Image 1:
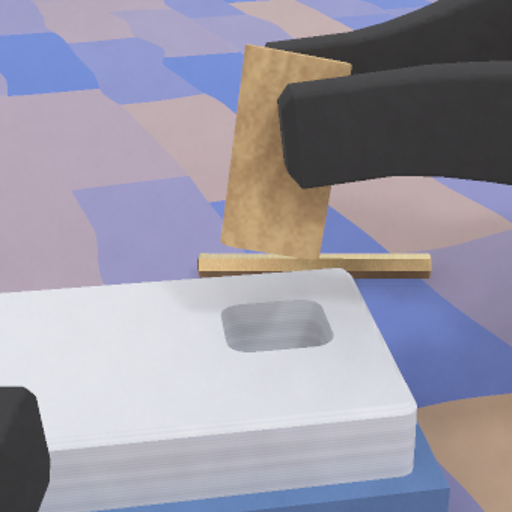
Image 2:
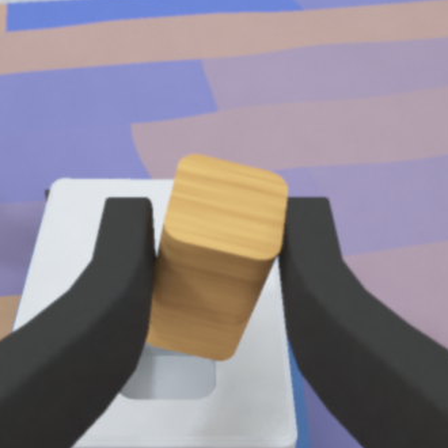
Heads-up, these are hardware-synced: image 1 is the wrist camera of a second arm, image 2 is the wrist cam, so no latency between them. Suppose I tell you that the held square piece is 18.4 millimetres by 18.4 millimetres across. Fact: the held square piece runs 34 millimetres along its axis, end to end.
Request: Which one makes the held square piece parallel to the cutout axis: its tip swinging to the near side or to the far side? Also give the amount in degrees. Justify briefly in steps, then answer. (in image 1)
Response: If it were straight, the held square piece would be seen about 68° from end-on
It's seen about 79° from end-on
Its upper end leans 79 - 68 = 11° to the far side, so its tip points to the near side
=> 11 degrees to the far side
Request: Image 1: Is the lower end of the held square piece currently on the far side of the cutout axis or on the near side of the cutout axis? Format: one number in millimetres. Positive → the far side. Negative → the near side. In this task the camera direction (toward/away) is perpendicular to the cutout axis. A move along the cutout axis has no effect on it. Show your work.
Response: Image 1: tip at (270, 243), cutout at (276, 324)
Image 2: tip at (194, 312), cutout at (167, 359)
Let g be the gap along the axis, d the offset away from image 1's camera, and s the offset to the right in image 1
s ≈ -0.6 mm
In image 1 it looks 15.4 mm out along the axis: 0.89 g + 0.45 d = 15.4
In image 2 it looks 5.7 mm across the axis (right is positive): 0.98 d - 0.19 s = 5.7
Solving: g = 14.4 mm, d = 5.7 mm
=> 5.7
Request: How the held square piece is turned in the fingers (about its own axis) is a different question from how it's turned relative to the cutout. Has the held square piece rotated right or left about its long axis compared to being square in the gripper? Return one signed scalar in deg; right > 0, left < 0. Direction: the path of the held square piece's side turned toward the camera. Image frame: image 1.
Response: -9
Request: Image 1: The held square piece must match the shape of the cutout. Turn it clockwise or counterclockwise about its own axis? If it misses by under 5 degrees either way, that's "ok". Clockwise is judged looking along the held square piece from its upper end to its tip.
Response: counterclockwise
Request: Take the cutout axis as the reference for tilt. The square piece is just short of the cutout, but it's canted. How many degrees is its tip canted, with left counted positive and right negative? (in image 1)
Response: +10°
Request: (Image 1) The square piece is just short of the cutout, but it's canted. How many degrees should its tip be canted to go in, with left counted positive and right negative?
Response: -10°
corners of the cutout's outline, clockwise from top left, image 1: (218, 306), (318, 298), (338, 344), (228, 354)
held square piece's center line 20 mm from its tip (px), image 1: (286, 134)
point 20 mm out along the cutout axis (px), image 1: (272, 225)
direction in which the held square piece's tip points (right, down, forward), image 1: [-0.17, 0.90, 0.39]
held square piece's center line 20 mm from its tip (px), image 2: (212, 253)
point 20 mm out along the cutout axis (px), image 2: (164, 292)
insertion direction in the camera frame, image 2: [-0.03, 0.75, 0.67]
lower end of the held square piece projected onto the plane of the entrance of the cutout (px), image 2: (194, 359)
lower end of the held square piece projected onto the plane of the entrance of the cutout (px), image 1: (272, 311)
